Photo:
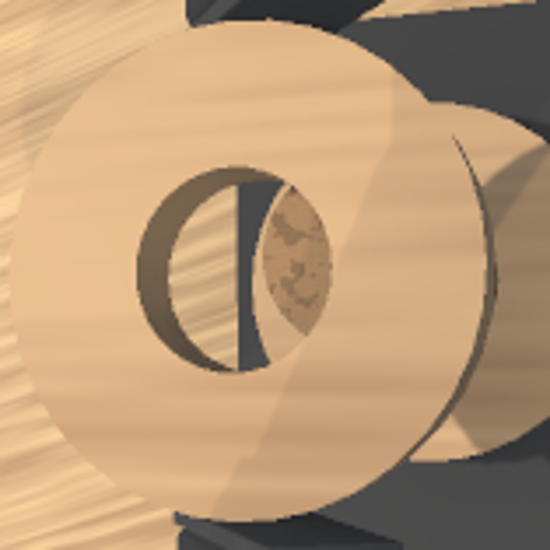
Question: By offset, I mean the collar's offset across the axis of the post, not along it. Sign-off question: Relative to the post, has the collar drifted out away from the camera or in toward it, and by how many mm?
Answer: Out away from the camera, 10.7 mm
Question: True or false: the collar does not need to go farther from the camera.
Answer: True
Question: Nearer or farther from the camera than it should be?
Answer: farther
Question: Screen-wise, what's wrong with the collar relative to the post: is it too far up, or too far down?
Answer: It's too far down on the screen.
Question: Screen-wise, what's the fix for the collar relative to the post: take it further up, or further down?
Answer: Take it further up on the screen.
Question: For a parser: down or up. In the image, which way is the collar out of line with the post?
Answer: down
